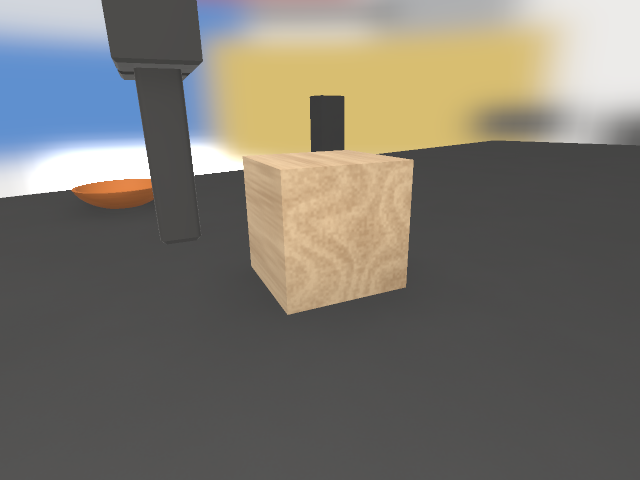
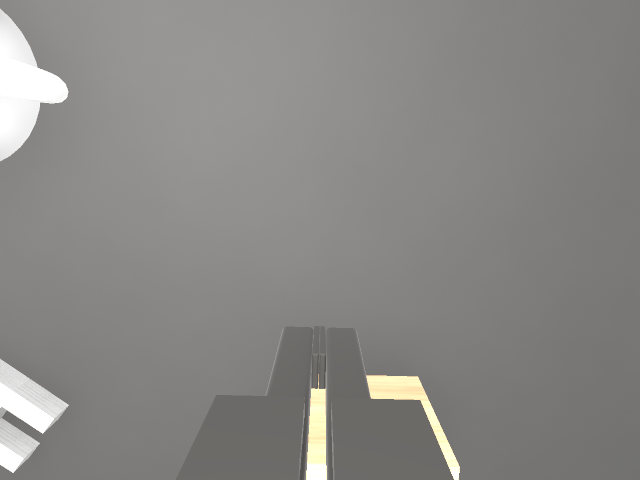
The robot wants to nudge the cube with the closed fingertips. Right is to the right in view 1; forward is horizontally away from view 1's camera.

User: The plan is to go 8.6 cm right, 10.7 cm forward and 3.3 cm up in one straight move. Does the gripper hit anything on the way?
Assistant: Yes
